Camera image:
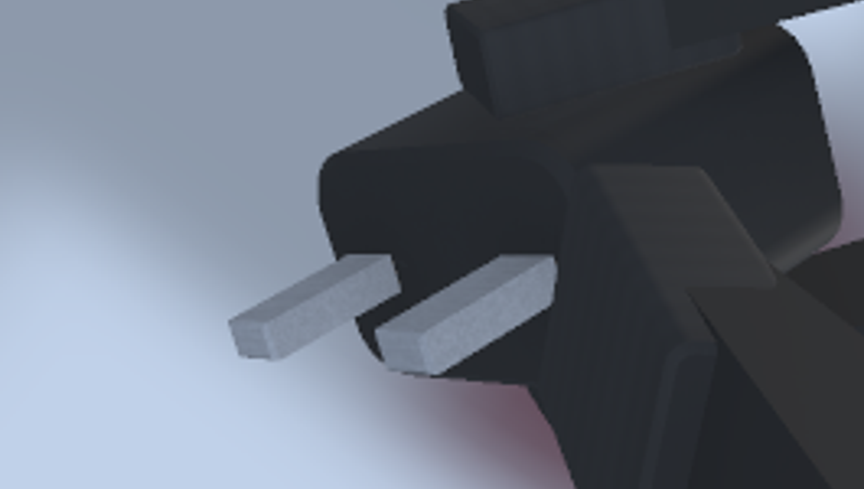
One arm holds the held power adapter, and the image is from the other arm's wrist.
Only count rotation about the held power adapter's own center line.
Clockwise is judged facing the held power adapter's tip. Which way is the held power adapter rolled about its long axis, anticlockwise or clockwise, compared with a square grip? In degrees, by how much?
anticlockwise, 5°
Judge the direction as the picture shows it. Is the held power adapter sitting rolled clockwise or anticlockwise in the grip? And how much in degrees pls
anticlockwise, 5°
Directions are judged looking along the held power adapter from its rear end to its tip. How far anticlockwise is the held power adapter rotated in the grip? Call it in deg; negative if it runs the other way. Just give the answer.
-5
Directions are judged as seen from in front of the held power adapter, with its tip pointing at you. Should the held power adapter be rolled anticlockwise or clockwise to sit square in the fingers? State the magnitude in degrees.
clockwise, 5°
